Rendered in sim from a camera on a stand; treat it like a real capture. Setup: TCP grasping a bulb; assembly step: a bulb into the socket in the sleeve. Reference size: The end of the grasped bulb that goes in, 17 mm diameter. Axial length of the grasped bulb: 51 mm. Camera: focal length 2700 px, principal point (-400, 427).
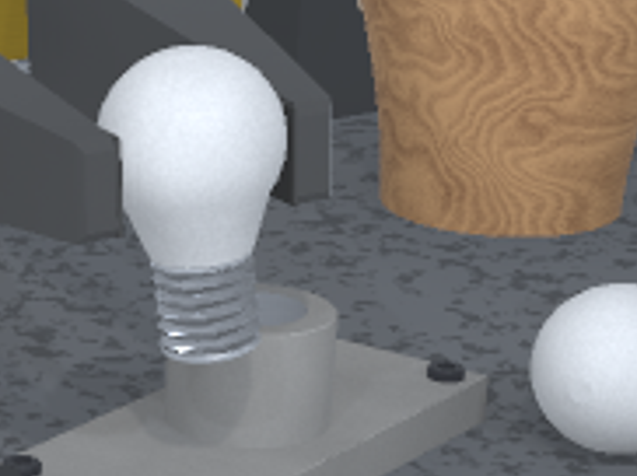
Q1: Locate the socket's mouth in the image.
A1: (253, 308)
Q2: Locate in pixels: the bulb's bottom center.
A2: (210, 345)
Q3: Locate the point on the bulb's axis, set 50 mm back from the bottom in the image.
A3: (182, 56)
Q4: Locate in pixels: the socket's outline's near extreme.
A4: (252, 325)
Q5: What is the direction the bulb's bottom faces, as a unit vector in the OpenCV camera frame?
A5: [0.18, 0.91, 0.37]
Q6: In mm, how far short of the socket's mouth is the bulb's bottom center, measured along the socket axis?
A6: 1.9 mm
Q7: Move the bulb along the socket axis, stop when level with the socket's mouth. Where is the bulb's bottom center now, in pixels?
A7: (210, 356)
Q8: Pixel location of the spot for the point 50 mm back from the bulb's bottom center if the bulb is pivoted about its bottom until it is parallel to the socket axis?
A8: (226, 50)
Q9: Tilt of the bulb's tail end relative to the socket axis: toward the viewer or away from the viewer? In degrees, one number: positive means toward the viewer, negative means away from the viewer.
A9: 3
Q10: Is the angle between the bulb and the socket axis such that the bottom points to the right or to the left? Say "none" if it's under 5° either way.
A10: Right
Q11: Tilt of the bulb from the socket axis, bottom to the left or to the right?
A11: Right
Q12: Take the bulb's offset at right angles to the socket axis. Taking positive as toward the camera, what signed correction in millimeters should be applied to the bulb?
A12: -25.7 mm
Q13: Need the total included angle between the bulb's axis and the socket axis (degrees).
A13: 8°
